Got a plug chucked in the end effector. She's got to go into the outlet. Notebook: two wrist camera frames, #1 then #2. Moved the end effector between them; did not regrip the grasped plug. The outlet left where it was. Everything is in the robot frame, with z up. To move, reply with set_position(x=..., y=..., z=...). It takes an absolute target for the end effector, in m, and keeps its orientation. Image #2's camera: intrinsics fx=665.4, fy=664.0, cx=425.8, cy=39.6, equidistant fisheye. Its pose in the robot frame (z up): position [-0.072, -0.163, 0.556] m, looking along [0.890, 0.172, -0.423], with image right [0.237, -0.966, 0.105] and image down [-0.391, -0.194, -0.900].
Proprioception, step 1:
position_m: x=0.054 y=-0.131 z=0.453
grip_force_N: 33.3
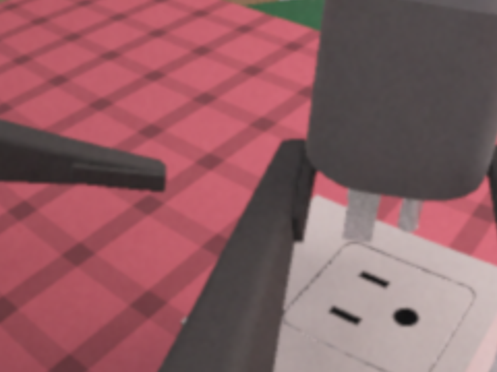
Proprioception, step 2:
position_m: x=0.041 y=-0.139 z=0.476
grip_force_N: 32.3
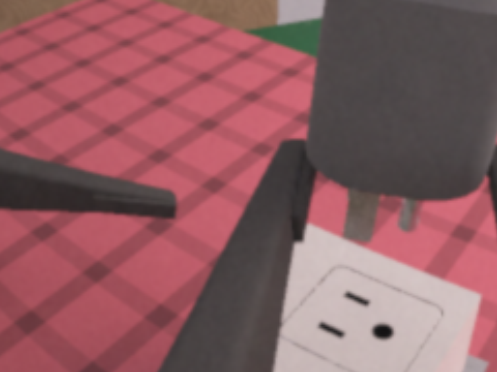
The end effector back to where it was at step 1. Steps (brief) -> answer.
Now at x=0.041 y=-0.139 z=0.476
Move by x=0.013 y=0.008 z=-0.023
x: 0.041 + 0.013 = 0.054
y: -0.139 + 0.008 = -0.131
z: 0.476 - 0.023 = 0.453
Answer: set_position(x=0.054, y=-0.131, z=0.453)
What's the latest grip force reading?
32.3 N
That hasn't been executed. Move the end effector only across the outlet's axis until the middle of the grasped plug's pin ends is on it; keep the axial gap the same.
set_position(x=0.038, y=-0.137, z=0.476)
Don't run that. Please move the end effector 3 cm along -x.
set_position(x=0.011, y=-0.139, z=0.476)
